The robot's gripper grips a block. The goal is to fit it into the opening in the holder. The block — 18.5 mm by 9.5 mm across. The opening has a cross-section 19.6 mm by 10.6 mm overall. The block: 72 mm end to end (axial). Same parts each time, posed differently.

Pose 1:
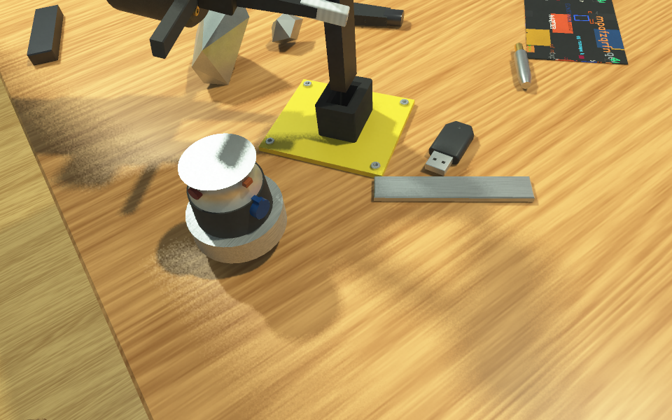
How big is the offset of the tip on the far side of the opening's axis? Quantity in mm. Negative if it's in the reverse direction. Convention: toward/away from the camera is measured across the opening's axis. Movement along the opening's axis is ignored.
0
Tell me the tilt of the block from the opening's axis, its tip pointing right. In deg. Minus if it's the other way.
0

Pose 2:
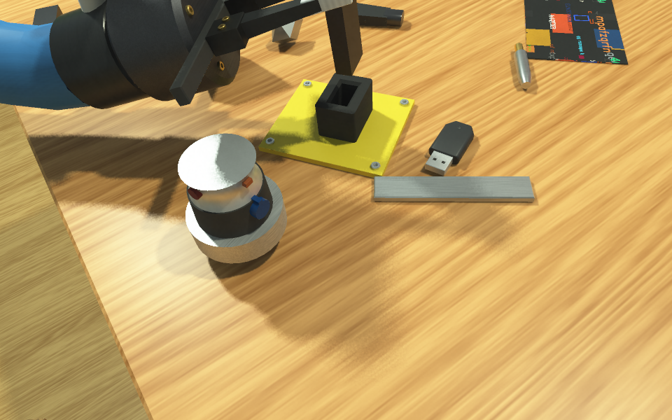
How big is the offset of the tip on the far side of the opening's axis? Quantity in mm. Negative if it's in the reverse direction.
-1
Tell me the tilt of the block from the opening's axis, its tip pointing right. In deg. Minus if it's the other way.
4

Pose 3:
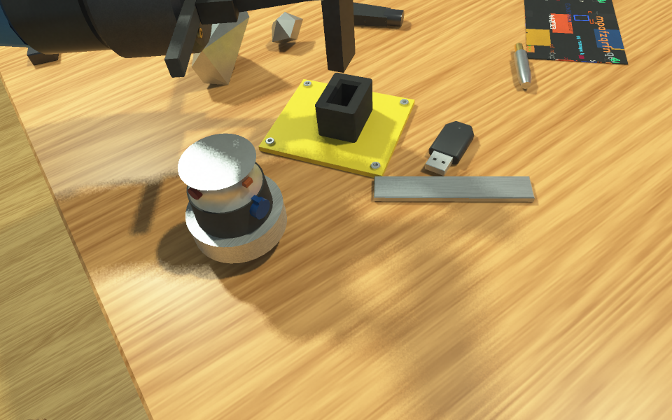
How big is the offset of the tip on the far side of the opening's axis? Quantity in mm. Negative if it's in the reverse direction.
0
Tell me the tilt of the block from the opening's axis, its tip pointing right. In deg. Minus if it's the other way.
0

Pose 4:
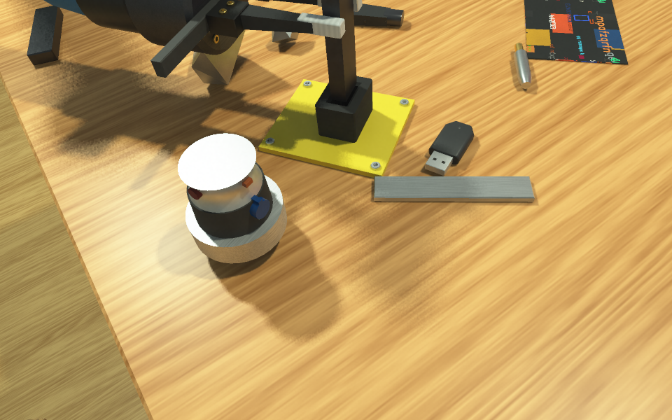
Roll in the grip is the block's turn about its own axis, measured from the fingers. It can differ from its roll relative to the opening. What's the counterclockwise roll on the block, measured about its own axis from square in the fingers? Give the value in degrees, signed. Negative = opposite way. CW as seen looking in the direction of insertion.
0
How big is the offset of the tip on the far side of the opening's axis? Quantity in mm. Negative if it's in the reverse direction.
0
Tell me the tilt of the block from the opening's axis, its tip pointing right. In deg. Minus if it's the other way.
0

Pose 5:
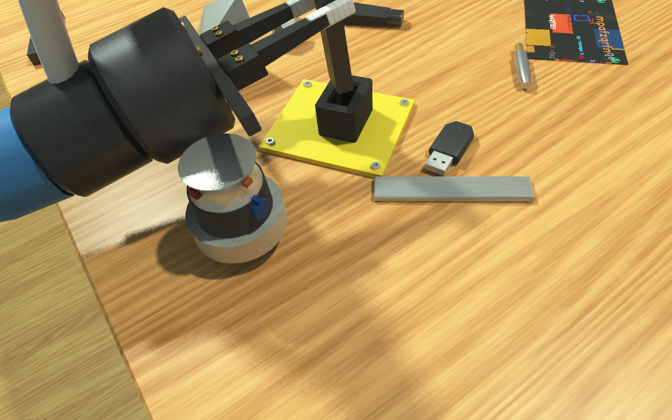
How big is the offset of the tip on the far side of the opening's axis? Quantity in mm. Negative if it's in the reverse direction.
-3
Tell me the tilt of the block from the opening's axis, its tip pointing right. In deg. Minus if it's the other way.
5

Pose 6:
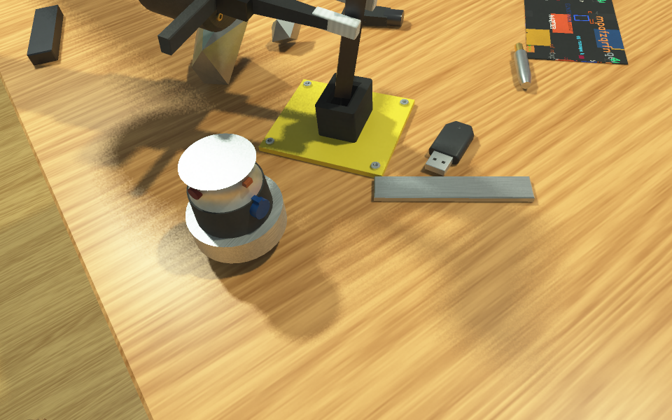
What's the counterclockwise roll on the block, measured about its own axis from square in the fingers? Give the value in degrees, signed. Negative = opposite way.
18
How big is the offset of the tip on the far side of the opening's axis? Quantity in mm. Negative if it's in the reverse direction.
0
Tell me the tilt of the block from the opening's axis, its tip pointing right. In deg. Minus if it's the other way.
-10

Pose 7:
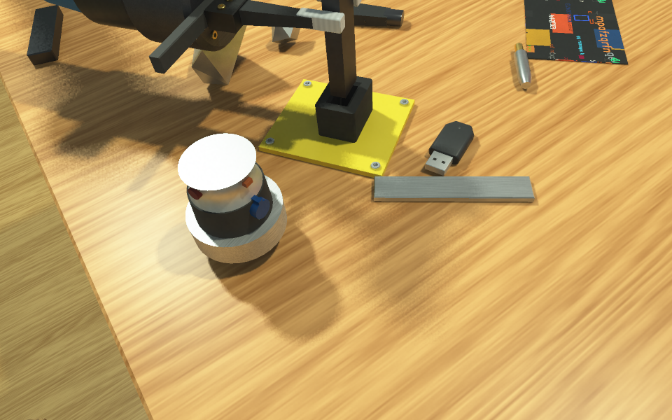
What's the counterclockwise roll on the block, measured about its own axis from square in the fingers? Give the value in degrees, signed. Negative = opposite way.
-1
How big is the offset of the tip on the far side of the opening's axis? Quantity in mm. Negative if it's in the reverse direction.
0
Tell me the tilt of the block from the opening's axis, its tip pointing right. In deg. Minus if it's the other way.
0
